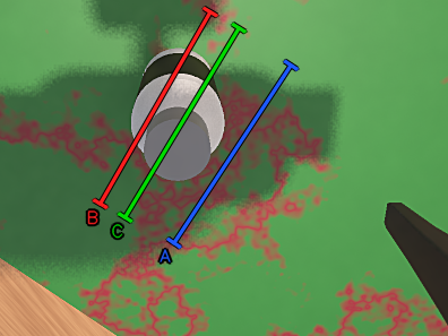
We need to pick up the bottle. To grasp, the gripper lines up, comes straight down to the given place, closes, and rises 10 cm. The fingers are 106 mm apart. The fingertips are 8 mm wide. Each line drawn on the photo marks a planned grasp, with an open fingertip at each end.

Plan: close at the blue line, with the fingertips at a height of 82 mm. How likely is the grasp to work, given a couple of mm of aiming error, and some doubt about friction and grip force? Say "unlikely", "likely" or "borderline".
unlikely
